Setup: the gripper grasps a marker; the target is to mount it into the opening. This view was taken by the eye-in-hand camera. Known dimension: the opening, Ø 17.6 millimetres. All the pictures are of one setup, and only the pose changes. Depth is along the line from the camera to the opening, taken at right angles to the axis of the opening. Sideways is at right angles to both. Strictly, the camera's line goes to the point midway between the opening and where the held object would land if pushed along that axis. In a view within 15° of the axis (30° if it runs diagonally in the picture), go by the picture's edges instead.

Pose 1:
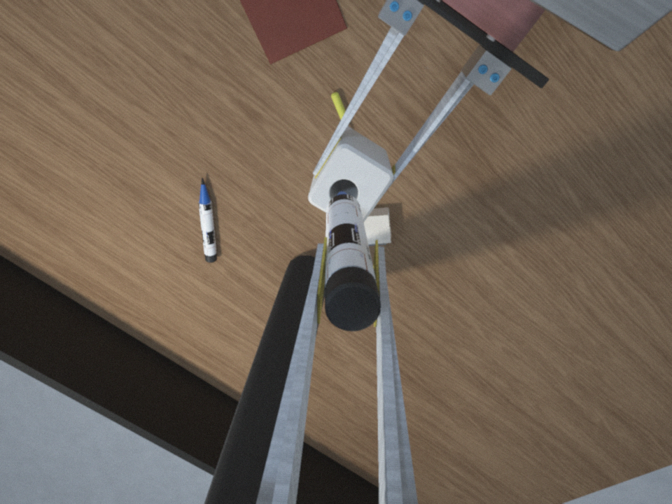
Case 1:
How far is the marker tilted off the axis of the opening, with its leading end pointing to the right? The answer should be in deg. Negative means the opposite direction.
-3

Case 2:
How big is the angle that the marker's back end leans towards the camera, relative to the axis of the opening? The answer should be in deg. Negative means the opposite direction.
+3

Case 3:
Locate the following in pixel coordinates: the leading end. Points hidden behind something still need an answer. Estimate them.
[341, 191]

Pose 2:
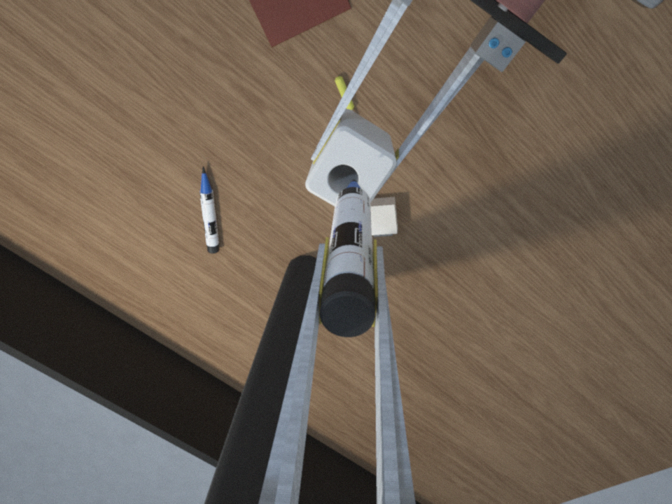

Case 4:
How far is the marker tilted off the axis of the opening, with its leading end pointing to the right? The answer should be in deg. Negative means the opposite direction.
0

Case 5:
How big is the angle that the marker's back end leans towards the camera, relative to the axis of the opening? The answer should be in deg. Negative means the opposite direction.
0

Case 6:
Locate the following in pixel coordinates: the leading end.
[354, 180]

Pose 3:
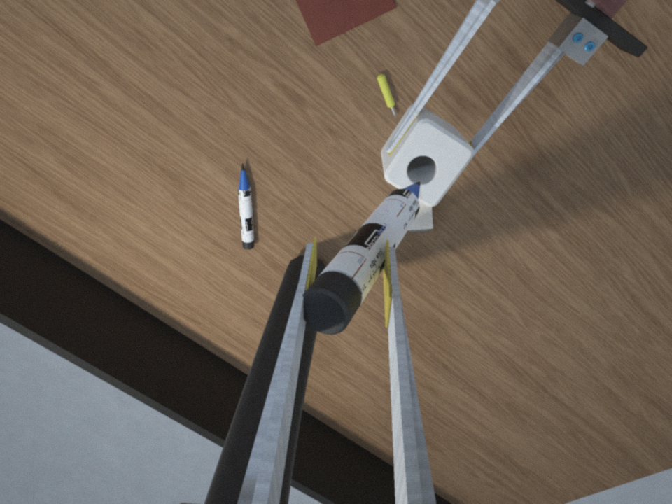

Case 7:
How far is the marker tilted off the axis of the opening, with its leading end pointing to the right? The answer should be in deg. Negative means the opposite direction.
+18

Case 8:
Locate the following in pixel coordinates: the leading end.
[418, 182]

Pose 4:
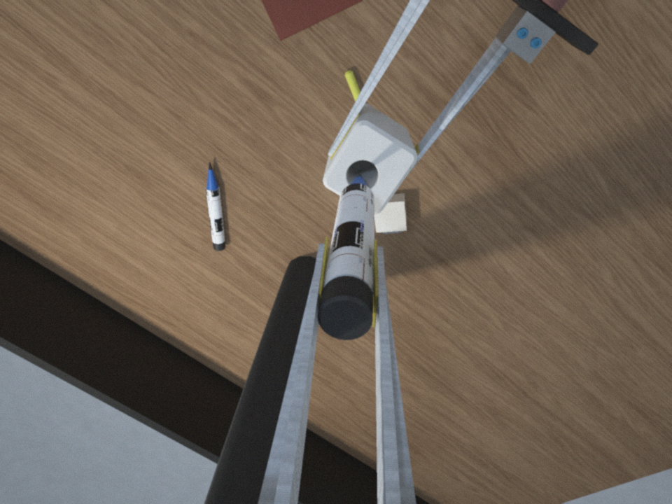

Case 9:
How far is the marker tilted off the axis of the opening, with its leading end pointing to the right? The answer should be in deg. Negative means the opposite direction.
+2

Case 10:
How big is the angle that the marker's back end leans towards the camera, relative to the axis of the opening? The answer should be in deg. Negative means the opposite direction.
-2

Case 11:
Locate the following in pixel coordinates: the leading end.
[359, 175]

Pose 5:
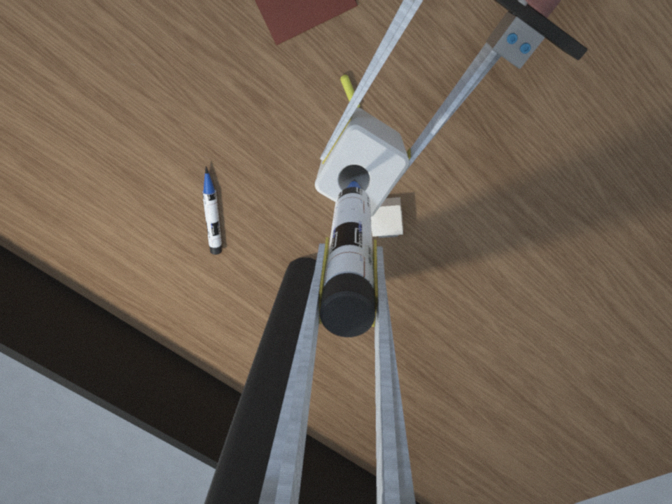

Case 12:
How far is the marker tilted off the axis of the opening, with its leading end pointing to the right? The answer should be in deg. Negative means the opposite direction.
0

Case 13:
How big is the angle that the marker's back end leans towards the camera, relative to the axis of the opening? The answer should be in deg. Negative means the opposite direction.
0

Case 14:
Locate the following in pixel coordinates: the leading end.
[354, 180]

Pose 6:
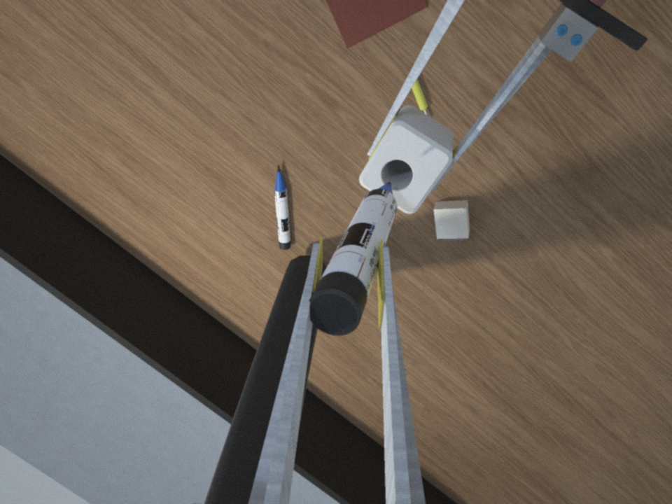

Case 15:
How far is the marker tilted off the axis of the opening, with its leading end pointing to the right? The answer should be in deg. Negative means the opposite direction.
0

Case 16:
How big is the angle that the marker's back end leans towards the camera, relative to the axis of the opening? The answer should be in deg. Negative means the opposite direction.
0

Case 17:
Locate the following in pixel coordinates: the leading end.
[389, 183]

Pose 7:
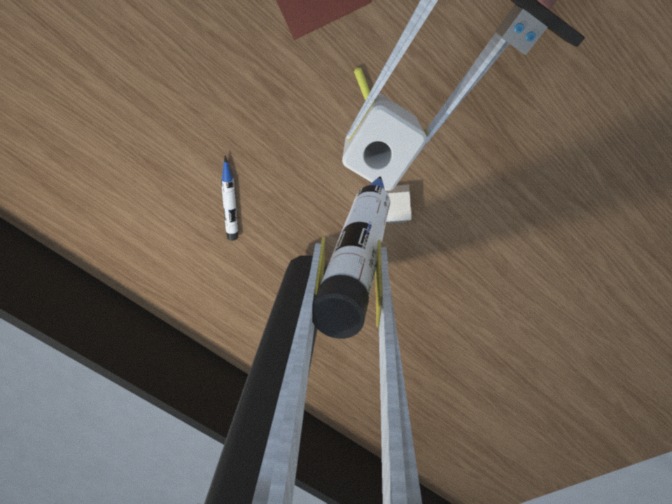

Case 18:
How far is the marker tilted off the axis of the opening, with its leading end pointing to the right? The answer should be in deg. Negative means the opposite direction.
+8

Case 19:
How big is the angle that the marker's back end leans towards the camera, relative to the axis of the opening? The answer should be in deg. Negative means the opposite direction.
0

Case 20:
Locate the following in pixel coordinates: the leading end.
[380, 177]

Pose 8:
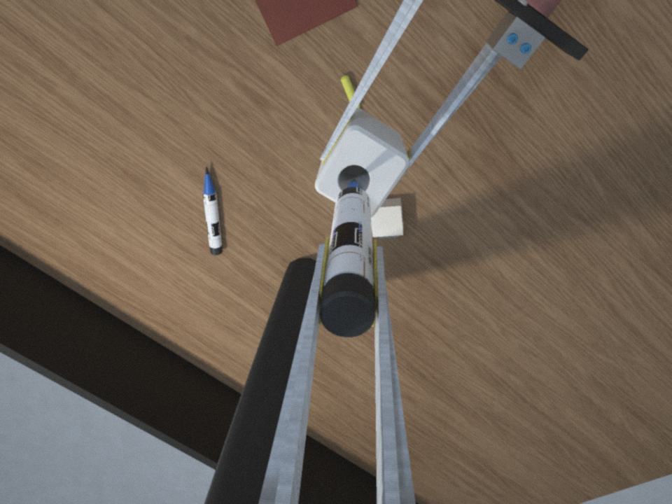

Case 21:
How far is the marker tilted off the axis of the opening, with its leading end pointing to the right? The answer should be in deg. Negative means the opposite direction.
0

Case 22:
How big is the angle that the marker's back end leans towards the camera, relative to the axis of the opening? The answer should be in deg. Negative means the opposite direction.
0

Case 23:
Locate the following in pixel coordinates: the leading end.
[354, 180]
